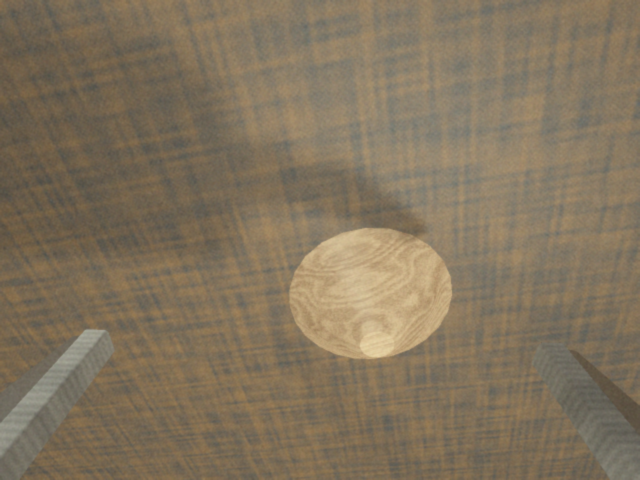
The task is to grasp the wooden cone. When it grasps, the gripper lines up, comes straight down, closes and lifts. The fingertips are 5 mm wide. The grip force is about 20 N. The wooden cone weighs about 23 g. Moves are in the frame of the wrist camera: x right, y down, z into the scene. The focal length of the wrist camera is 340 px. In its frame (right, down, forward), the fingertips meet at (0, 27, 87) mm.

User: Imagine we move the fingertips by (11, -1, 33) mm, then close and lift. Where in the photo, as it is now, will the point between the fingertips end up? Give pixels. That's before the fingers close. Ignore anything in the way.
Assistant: (351, 314)

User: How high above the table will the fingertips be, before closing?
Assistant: 23 mm

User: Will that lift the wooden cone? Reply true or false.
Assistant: false
